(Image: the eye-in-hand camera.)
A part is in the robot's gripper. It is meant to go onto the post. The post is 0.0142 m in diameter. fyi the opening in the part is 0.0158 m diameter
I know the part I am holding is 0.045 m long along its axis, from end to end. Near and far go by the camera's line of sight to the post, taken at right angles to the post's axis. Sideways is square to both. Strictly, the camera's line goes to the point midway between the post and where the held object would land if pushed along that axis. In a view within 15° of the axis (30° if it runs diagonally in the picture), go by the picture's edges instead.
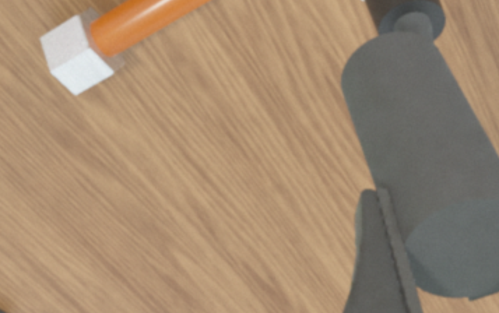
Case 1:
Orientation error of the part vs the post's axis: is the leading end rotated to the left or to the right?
Left
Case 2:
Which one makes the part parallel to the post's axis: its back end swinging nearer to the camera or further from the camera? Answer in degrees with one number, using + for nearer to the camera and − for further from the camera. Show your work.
Leading end at x=391, y=75
30 mm back along its center line: x=439, y=181
If it were straight, that would be at x=434, y=205
The difference has a component of 20.1 px nearer to the camera
At about 4.15 px/mm, that's 20.1 / 4.15 = 4.8 mm
Its back end leans asin(4.8 / 30) = 9° that way, so its leading end points further from the camera
Answer: -9
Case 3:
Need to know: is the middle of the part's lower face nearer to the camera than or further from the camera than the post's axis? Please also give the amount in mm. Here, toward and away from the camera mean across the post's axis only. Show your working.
Leading end at x=391, y=75, post at x=425, y=63
Gap along the axis ≈ 6.7 mm
Pushed straight on, it lands at x=384, y=51
Its miss has a component of 24.2 px nearer to the camera
Scale that way ≈ 3.96 px/mm
Offset = 24.2 / 3.96 = 6.1 mm
Answer: Nearer, 6.1 mm
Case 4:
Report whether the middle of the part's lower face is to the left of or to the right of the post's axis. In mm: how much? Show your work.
Leading end at x=391, y=75, post at x=425, y=63
Gap along the axis ≈ 6.7 mm
Pushed straight on, it lands at x=384, y=51
Its miss has a component of 35.2 px to the left
Scale that way ≈ 5.72 px/mm
Offset = 35.2 / 5.72 = 6.2 mm
Answer: Left, 6.2 mm
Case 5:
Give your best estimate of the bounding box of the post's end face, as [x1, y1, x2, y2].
[413, 54, 437, 71]
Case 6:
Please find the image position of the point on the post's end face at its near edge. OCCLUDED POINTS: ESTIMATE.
x=422, y=55
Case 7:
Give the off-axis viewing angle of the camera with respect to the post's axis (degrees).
44°
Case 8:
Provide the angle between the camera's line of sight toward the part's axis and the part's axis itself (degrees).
35°
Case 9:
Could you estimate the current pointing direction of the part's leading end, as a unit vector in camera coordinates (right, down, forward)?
[0.02, -0.58, 0.82]
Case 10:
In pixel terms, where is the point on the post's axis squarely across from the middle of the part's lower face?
x=434, y=87
